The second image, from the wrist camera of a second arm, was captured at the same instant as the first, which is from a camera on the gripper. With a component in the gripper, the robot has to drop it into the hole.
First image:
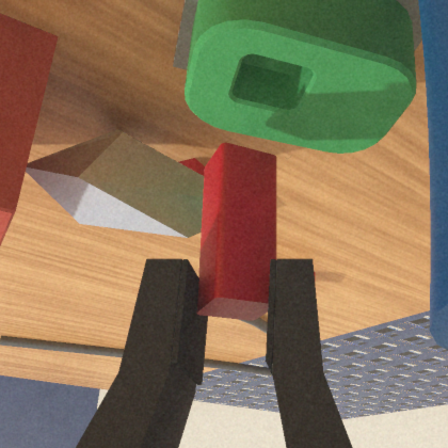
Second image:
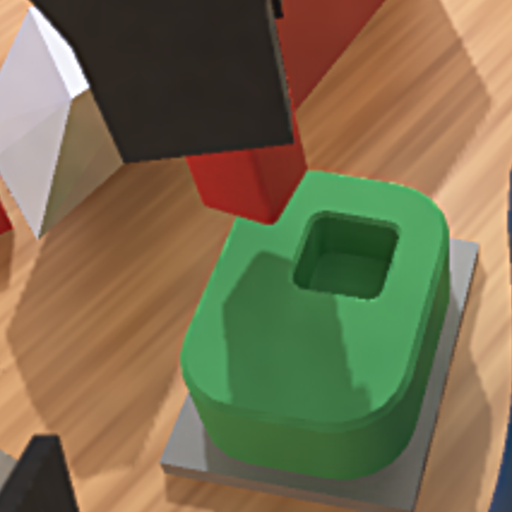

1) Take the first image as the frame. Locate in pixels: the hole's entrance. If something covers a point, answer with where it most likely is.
(271, 86)

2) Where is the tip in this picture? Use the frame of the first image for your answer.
(240, 162)

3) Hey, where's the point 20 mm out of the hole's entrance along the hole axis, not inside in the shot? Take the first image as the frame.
(266, 177)

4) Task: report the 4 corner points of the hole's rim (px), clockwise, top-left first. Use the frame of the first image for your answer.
(245, 54), (316, 72), (294, 114), (229, 99)

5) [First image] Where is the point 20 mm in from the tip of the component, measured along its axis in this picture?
(237, 255)

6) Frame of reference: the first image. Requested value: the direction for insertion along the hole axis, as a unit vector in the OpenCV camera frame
[0.00, -0.92, 0.40]

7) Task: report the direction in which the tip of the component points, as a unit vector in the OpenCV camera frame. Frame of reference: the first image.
[-0.03, -0.93, 0.37]

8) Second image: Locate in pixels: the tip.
(255, 184)

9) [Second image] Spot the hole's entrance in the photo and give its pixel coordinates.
(346, 254)

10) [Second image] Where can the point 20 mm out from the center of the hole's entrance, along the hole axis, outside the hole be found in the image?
(332, 166)

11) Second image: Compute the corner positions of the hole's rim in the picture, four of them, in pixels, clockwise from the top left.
(315, 212), (401, 226), (378, 299), (288, 283)

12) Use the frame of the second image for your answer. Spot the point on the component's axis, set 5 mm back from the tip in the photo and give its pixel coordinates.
(248, 162)

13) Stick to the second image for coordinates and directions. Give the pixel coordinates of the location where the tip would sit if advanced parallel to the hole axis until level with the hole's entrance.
(265, 226)

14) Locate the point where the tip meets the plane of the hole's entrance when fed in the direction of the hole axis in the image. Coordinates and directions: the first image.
(243, 122)

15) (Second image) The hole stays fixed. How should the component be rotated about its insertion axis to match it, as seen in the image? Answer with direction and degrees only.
counterclockwise 9 degrees

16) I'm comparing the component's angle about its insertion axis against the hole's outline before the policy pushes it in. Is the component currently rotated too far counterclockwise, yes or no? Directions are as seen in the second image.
No.

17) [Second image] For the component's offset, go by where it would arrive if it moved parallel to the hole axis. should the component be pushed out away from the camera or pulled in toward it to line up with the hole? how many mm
pulled in toward the camera, 7.9 mm

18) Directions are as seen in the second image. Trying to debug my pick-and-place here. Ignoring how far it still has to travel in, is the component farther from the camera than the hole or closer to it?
Farther

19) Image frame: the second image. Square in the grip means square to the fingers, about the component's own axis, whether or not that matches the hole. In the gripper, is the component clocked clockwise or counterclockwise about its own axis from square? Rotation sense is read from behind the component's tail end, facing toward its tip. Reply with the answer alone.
Clockwise

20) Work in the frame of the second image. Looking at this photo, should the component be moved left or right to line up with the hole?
It should be moved right.

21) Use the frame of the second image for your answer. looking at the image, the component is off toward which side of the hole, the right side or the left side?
the left side

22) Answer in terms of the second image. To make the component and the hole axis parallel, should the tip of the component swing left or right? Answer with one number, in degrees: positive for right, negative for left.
-2

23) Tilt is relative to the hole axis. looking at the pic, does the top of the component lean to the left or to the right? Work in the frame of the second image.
left

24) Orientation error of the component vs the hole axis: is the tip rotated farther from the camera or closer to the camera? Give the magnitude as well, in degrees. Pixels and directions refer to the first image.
1 deg closer
